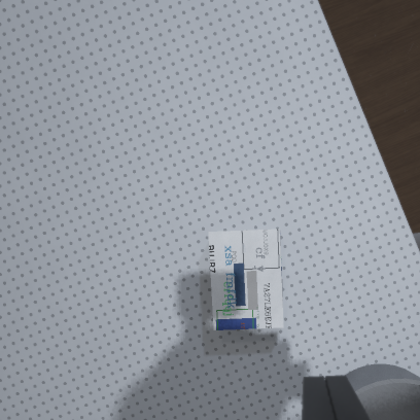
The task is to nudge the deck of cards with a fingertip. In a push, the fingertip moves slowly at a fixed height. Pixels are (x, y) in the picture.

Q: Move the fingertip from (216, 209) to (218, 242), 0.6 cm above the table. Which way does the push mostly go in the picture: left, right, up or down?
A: down

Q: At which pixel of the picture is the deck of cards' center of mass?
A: (247, 279)

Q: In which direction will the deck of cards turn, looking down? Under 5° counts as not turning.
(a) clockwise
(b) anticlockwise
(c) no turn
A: b
